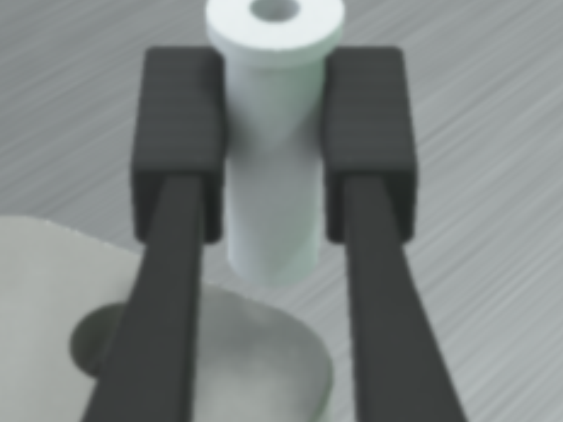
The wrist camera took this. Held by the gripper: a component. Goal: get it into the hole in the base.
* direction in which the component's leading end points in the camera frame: [-0.01, 0.86, 0.51]
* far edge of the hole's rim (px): (120, 302)
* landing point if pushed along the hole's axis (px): (273, 302)
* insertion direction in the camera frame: [0.01, 0.86, 0.51]
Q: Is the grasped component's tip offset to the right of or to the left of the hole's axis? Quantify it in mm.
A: right, 15.1 mm
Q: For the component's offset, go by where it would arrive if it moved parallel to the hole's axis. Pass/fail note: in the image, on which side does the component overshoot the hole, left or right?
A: Right
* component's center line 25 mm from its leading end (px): (274, 44)
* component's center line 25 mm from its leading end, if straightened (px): (270, 44)
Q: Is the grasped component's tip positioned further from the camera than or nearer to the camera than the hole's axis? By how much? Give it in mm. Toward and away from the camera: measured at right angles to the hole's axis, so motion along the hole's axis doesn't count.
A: further, 3.4 mm
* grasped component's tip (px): (273, 253)
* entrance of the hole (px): (120, 340)
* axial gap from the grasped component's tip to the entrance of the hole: 6.6 mm
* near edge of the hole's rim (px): (120, 382)
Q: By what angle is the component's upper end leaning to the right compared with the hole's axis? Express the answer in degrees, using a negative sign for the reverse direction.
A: 1
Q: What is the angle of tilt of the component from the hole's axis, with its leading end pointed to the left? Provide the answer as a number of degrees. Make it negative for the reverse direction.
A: 1
